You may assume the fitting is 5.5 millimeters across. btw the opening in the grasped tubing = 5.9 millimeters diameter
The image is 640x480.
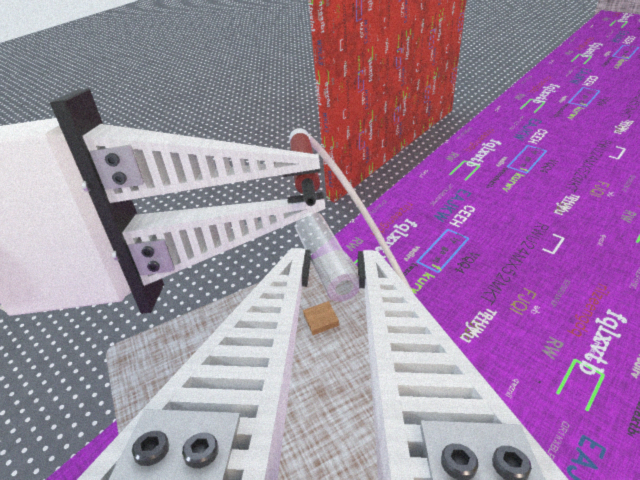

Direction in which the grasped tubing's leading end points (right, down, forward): [-0.30, -0.55, 0.78]
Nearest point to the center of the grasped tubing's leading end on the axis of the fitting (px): (314, 223)
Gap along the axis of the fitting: 19.4 mm
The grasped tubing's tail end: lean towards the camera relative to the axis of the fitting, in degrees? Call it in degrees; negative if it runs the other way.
-6
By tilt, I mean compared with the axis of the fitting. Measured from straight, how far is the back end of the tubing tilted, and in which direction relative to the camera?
6°, away from the camera
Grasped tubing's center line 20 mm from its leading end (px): (326, 254)
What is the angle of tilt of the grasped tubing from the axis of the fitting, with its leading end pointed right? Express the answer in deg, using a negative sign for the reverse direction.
-11
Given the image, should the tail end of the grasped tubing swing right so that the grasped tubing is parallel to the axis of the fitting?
No
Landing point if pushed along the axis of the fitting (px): (306, 201)
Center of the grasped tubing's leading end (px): (309, 223)
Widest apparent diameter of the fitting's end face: 10 px
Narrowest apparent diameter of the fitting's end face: 9 px
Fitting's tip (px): (310, 201)
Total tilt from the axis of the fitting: 13°
